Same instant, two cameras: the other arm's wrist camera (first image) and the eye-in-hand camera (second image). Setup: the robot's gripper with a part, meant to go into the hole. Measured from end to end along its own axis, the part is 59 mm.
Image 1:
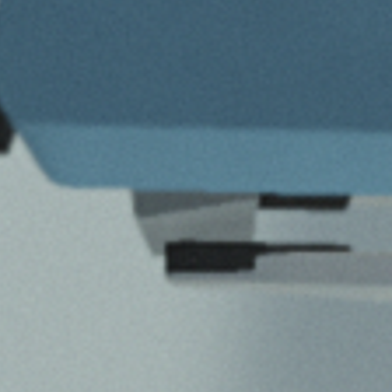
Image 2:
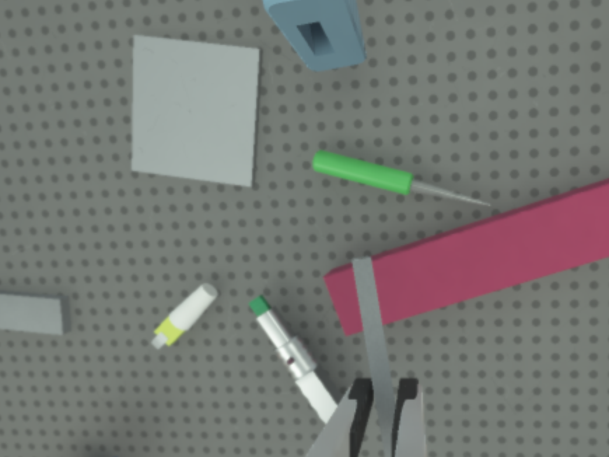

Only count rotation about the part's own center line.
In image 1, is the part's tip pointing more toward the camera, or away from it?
toward
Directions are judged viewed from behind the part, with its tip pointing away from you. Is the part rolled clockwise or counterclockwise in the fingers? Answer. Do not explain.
clockwise
